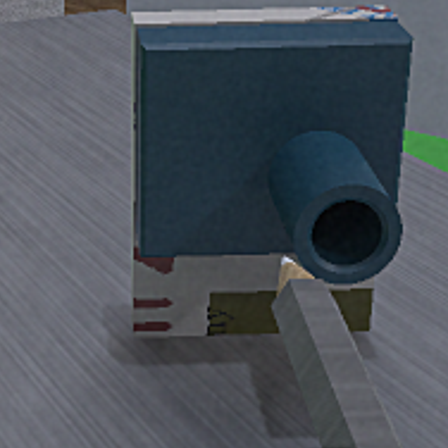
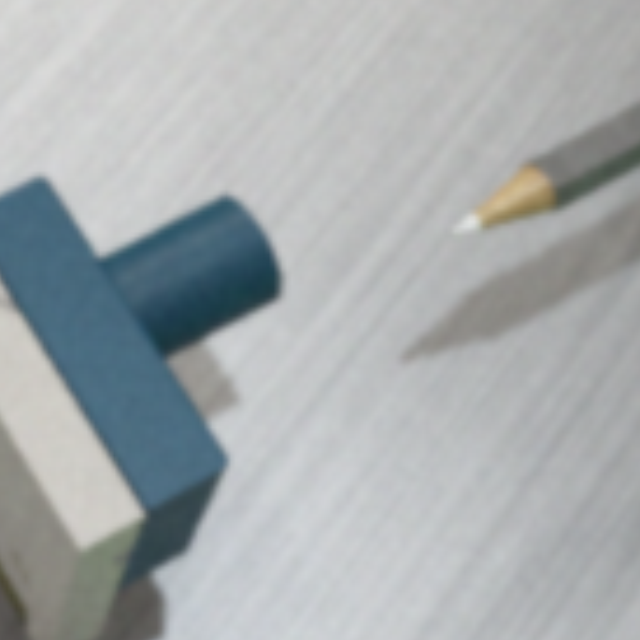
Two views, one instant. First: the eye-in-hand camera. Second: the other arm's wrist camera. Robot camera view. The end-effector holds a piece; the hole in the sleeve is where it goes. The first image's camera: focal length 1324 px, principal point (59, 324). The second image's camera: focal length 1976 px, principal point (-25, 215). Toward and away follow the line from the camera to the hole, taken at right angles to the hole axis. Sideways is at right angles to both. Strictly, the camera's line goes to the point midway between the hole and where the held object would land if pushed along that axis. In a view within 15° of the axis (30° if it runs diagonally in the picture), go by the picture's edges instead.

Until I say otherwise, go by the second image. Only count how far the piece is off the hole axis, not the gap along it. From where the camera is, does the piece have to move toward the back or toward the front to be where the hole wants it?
back

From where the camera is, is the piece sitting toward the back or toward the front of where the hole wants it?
front
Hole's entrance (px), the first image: (347, 235)
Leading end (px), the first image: (285, 259)
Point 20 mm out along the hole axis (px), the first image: (375, 286)
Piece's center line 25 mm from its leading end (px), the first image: (317, 337)
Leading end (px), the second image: (453, 234)
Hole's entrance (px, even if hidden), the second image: (249, 248)
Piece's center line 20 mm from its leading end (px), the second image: (562, 175)
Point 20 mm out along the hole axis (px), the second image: (359, 190)
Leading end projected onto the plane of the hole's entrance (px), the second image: (312, 310)
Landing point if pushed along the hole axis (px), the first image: (259, 198)

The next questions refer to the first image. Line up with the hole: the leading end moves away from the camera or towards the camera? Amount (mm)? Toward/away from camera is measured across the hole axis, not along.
13 mm away
